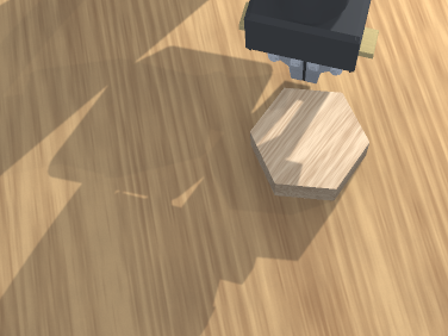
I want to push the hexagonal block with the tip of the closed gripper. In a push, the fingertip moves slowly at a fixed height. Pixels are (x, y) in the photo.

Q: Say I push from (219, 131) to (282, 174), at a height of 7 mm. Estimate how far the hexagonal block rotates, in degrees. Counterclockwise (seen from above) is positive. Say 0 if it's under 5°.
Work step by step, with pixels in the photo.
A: In the photo, it goes mostly right.
The center of mass is at (308, 143).
The push's line passes below the center of mass.
Pushing right, below the center of mass, turns it counterclockwise.
Answer: 42
